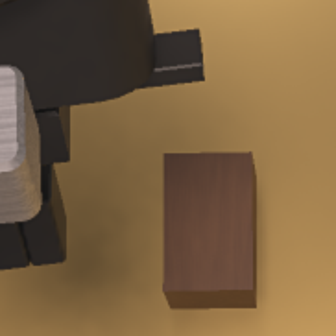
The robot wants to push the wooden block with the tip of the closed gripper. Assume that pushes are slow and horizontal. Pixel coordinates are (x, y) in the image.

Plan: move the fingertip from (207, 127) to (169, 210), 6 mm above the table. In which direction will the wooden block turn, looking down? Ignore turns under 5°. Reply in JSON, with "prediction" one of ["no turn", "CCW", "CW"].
{"prediction": "CCW"}
